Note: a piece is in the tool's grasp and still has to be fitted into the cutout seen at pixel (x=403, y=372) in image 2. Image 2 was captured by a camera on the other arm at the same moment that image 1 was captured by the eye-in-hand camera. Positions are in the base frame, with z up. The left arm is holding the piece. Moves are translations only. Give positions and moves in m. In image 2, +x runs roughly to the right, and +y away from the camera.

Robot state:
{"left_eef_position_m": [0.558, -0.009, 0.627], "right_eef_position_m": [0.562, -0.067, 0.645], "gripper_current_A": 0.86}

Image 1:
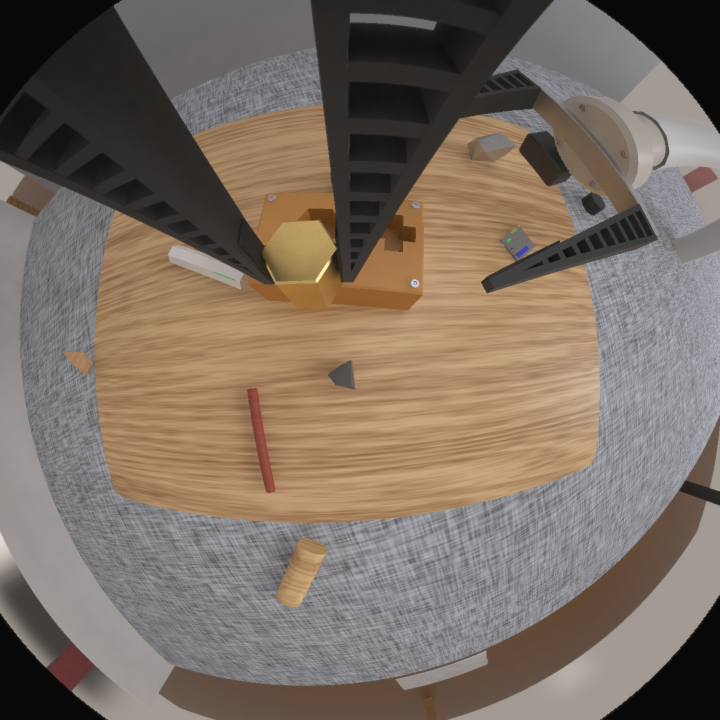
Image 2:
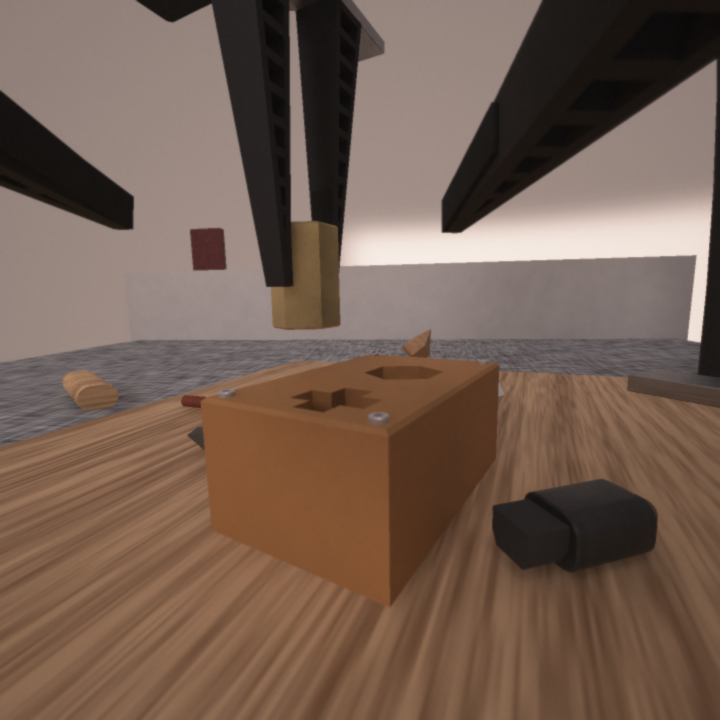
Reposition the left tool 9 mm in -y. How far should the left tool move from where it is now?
[0.000, -0.009, 0.000]
